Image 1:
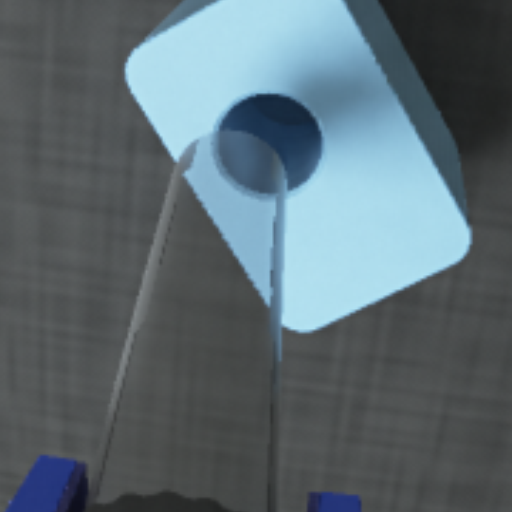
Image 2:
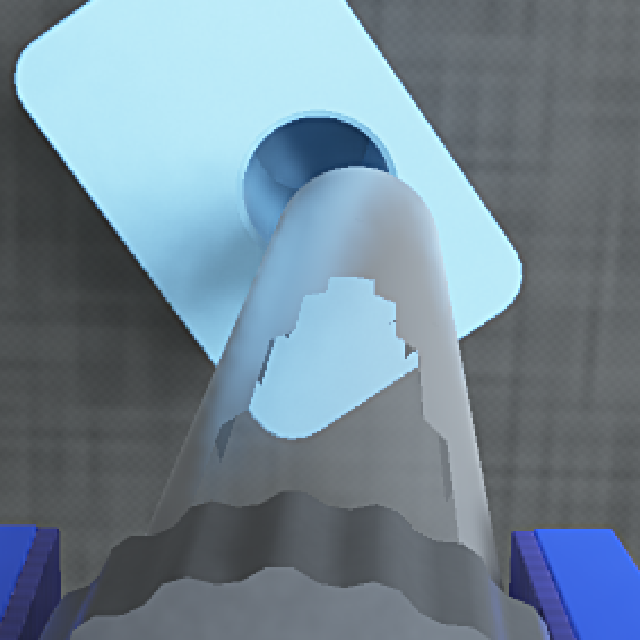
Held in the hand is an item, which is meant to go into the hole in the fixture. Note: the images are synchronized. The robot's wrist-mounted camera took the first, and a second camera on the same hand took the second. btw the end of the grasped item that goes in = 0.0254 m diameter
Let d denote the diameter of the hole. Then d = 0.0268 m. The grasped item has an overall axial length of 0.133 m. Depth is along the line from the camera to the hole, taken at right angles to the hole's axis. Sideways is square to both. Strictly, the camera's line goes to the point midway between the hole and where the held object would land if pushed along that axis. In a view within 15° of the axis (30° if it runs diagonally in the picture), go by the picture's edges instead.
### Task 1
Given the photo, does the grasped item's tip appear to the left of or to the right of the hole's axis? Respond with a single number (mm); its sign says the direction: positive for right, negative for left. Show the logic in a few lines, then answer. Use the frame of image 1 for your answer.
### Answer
Tip at (229, 182), hole at (269, 146)
Gap along the axis ≈ 31.4 mm
Pushed straight in, it lands at (248, 137)
Its miss has a component of 22.4 px left
Scale that way ≈ 4.01 px/mm
Offset = 22.4 / 4.01 = 5.6 mm
Answer: -5.6
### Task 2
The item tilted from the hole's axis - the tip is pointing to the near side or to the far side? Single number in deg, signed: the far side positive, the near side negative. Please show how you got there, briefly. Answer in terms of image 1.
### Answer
Tip at (229, 182)
50 mm back along its center line: (212, 292)
If it were straight, that would be at (189, 281)
The difference has a component of 3.2 px to the far side
At about 4.92 px/mm, that's 3.2 / 4.92 = 0.7 mm
Its rear end leans asin(0.7 / 50) = 1° that way, so its tip points to the near side
Answer: -1
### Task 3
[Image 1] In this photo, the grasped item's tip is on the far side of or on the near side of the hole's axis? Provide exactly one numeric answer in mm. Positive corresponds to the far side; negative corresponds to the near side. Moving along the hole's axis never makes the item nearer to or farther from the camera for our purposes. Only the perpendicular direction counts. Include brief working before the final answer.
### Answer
Image 1: tip at (229, 182), hole at (269, 146)
Image 2: tip at (356, 247), hole at (317, 191)
Let g be the gap along the axis, d the offset away from image 1's camera, and s the offset to the right in image 1
s ≈ -5.6 mm
In image 1 it looks 10.3 mm out along the axis: 0.34 g + 0.94 d + 0.03 s = 10.3
In image 2 it looks 9.3 mm out along the axis: 0.22 g - 0.9 d - 0.37 s = 9.3
Solving: g = 31.6 mm, d = -0.3 mm
Answer: -0.3
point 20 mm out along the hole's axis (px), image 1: (259, 174)
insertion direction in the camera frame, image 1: [0.00, -0.42, 0.91]
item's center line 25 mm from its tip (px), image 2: (352, 289)
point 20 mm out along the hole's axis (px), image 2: (320, 218)
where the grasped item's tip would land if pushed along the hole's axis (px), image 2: (346, 200)
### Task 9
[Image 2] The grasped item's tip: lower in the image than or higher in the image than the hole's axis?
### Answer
lower
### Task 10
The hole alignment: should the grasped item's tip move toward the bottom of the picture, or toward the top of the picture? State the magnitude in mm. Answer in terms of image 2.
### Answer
1.7 mm up
